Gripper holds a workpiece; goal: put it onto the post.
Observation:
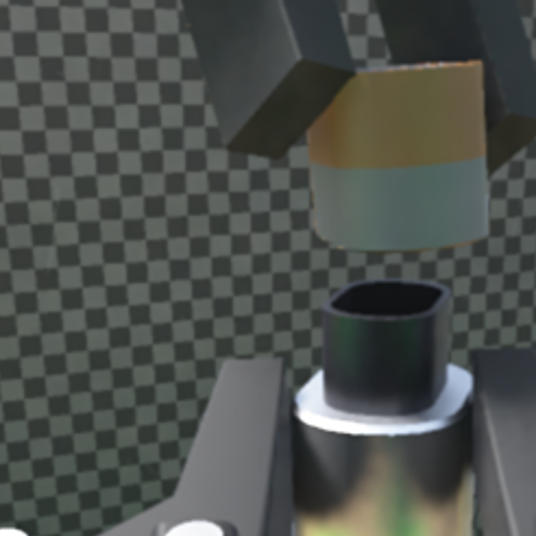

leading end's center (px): (400, 234)
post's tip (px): (388, 297)
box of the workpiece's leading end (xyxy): [316, 218, 488, 253]
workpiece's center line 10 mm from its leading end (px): (393, 140)
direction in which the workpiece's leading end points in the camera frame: [0.07, 0.95, 0.32]
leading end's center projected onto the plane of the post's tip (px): (399, 286)
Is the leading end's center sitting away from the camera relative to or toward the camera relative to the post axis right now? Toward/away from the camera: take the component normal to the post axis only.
away
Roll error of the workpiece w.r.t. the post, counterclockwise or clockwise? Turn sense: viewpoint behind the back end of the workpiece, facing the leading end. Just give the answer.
counterclockwise
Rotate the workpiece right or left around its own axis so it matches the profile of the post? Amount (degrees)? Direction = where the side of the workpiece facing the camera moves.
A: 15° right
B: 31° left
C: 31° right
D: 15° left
B
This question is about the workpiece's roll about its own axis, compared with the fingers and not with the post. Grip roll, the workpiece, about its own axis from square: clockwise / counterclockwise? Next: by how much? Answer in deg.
19° clockwise
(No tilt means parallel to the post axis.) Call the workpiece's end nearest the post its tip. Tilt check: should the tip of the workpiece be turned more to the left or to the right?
left
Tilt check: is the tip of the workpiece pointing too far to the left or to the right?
right
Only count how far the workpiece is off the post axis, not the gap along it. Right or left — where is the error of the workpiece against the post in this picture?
Right
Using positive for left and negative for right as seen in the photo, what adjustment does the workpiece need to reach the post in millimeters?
+1.1 mm
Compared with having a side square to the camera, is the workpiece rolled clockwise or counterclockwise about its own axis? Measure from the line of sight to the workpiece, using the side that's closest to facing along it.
counterclockwise
